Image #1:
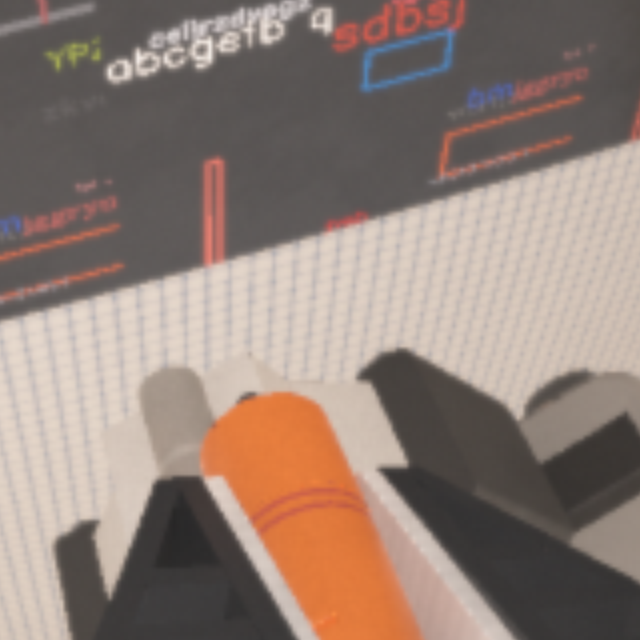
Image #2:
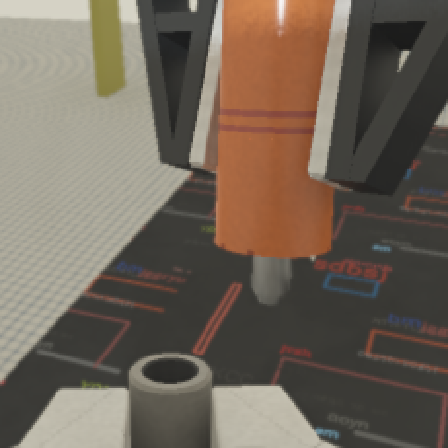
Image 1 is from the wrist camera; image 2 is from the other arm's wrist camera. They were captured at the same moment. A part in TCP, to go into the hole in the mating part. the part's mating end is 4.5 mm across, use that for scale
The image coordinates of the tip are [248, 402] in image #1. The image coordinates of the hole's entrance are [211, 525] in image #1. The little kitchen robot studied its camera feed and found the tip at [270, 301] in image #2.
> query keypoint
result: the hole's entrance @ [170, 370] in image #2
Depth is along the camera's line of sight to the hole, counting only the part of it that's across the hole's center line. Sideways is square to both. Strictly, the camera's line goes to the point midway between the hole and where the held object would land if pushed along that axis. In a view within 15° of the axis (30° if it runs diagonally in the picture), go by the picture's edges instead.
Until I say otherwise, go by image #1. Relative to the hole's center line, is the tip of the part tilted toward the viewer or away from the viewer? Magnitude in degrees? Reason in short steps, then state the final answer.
If it were straight, the part would be seen about 47° from end-on
It's seen about 42° from end-on
Its tail end leans 47 - 42 = 5° toward the viewer, so its tip points away from the viewer
So: away, 5 deg
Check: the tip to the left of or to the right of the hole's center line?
right
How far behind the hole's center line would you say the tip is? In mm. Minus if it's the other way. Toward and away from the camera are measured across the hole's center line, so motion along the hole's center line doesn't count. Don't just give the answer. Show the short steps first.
Image #1: tip at [248, 402], hole at [211, 525]
Image #2: tip at [270, 301], hole at [170, 370]
Let g be the gap along the axis, d the offset away from image #1's camera, and s the offset to the right in image #1
s ≈ 8.0 mm
In image #1 it looks -10.7 mm out along the axis: 0.78 g + 0.63 d - 0.02 s = -10.7
In image #2 it looks 7.7 mm out along the axis: 0.9 g - 0.43 d - 0.11 s = 7.7
Solving: g = 1.0 mm, d = -17.9 mm
So: -17.9
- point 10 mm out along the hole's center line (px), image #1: [231, 593]
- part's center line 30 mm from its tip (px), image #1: [331, 619]
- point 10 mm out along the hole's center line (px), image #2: [169, 272]
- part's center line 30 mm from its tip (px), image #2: [279, 47]
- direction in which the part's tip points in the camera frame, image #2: [-0.02, 0.99, 0.10]
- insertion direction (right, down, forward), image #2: [0.01, 0.99, 0.17]
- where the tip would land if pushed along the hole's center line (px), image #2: [270, 308]
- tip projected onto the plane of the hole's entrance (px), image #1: [246, 396]
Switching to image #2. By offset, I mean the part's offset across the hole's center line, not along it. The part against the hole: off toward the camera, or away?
away
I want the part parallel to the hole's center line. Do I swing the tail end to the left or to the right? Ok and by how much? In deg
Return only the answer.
left, 1 deg
